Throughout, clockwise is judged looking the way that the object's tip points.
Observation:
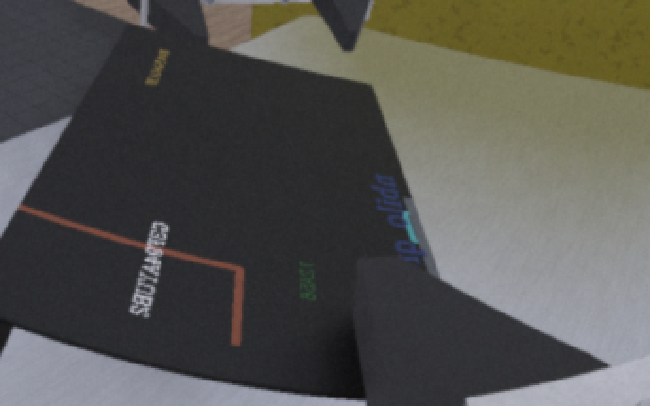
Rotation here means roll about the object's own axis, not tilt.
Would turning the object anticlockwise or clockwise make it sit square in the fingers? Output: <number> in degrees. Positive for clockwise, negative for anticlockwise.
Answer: -15

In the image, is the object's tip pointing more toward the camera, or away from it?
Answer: Away
